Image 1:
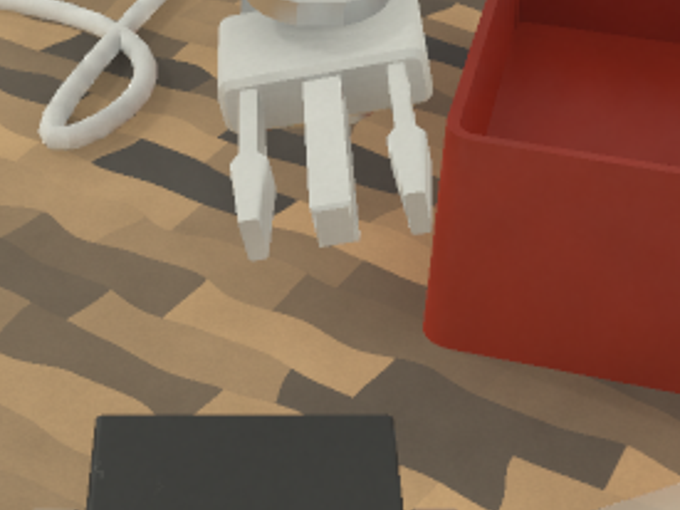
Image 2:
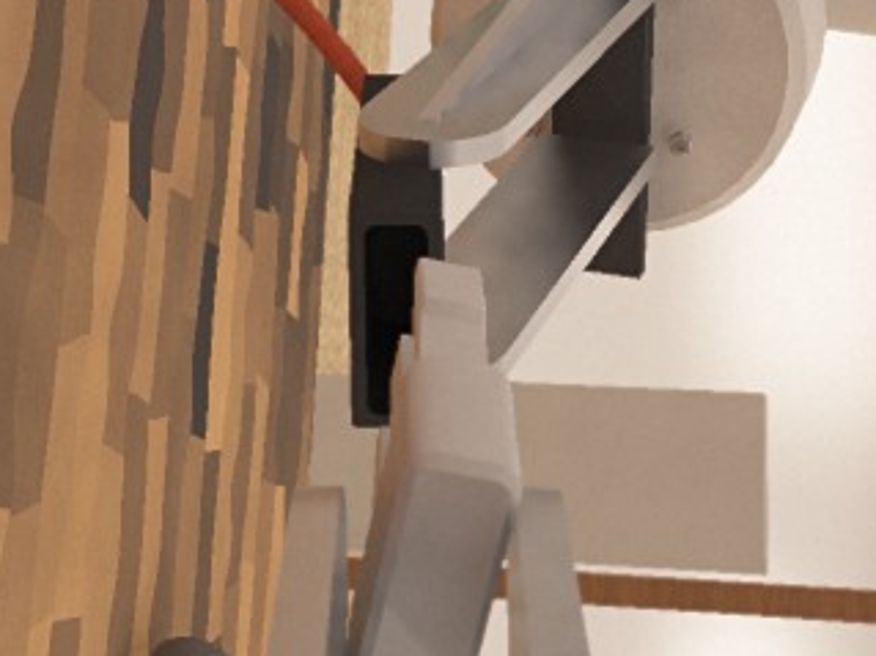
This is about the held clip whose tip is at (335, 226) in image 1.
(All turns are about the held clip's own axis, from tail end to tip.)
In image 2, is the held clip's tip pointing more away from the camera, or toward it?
Away
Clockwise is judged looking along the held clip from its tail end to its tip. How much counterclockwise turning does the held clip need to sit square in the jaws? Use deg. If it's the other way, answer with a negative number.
12
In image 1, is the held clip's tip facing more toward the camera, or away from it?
Toward
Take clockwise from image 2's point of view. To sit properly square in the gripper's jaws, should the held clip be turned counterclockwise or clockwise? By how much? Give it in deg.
12° counterclockwise
